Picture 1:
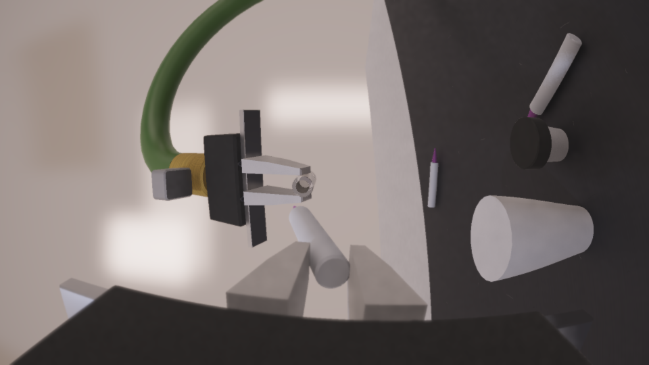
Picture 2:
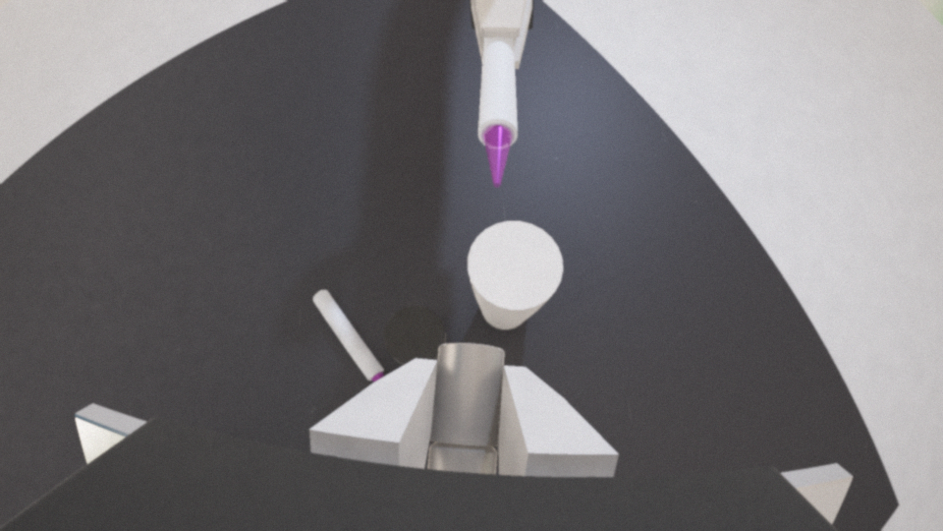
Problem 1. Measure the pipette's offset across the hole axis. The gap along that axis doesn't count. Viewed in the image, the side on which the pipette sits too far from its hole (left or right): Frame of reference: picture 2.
Right
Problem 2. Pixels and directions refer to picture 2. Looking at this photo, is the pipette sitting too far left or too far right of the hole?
It's sitting too far right.
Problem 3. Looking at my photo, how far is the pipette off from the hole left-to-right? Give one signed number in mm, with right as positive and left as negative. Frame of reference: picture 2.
+3.9 mm
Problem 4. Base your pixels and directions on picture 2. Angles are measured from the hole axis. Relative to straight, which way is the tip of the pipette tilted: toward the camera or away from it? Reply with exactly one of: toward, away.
toward
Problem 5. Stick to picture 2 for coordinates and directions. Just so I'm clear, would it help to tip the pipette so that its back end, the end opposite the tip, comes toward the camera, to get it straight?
Yes
